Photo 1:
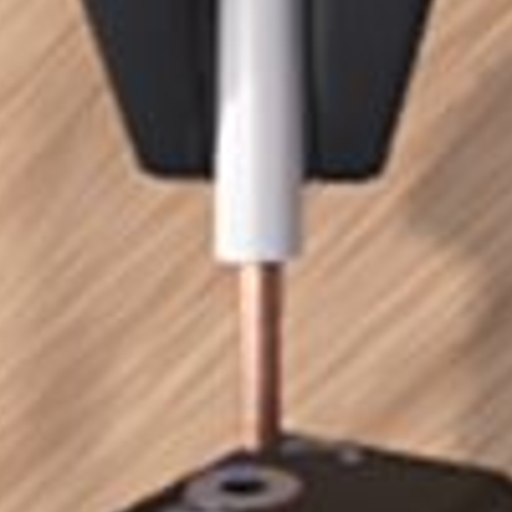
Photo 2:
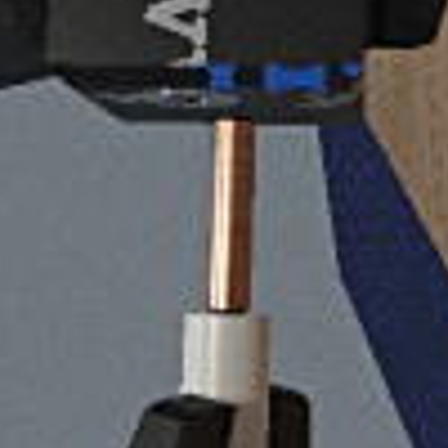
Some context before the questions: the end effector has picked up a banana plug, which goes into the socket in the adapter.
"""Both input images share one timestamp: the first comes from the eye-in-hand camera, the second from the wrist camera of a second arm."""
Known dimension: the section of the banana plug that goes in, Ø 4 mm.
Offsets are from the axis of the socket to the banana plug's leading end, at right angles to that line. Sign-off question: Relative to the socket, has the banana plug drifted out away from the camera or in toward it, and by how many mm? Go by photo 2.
In toward the camera, 2 mm

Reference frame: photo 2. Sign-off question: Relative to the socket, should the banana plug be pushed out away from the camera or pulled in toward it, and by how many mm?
Out away from the camera, 2 mm

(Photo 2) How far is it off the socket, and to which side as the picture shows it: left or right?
4 mm to the right

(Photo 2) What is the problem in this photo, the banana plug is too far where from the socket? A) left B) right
B

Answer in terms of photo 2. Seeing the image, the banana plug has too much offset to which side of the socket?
The right
